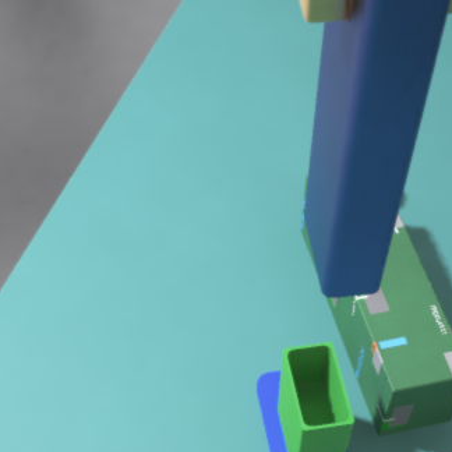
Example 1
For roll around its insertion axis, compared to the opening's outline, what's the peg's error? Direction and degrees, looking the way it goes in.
Clockwise 2°
